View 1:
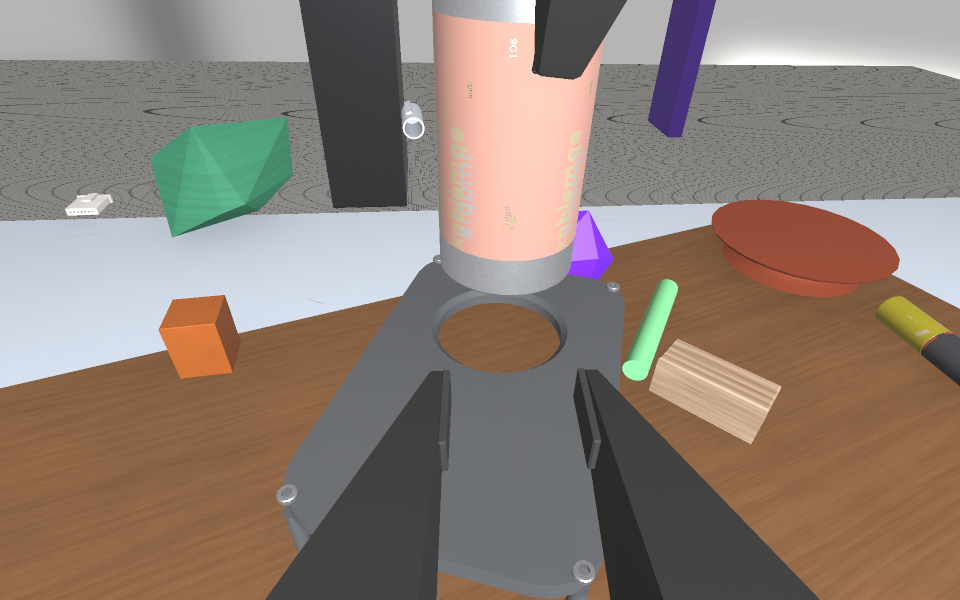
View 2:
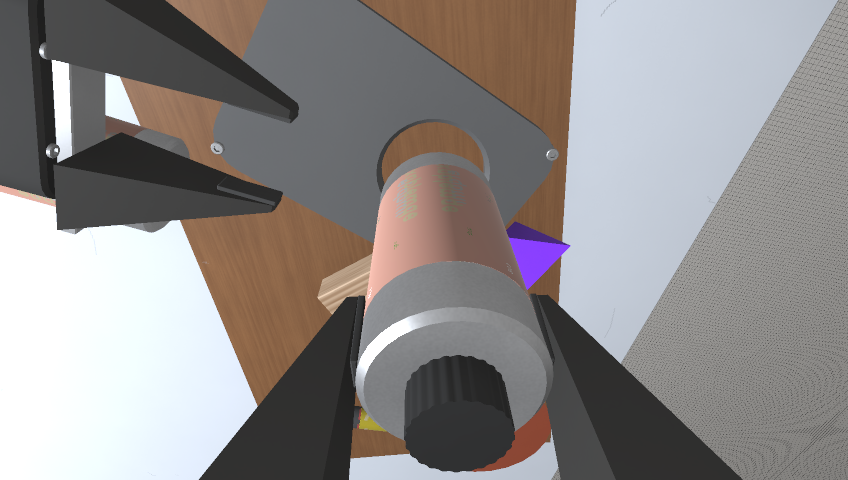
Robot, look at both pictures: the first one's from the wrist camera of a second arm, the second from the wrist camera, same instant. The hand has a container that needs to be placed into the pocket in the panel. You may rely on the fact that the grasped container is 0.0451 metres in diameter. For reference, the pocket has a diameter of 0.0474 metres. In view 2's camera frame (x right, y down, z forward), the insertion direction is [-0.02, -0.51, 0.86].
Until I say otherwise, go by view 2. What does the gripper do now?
Shift the container 0.9 mm toward the viewer. Then slide it straight in.
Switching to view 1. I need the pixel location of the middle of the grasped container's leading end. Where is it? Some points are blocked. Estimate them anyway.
[505, 262]
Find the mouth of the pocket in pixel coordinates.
[499, 325]
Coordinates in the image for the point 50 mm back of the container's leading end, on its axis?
[513, 115]
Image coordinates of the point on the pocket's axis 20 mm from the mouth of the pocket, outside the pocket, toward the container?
[502, 282]
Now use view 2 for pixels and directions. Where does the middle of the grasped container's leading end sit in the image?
[436, 204]
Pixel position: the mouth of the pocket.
[433, 175]
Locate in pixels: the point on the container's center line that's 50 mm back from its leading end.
[443, 275]
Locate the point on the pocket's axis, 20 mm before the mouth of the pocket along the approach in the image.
[435, 193]
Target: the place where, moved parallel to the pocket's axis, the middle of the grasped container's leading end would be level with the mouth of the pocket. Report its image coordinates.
[433, 176]
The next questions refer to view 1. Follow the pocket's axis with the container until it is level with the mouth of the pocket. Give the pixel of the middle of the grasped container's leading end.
[501, 325]
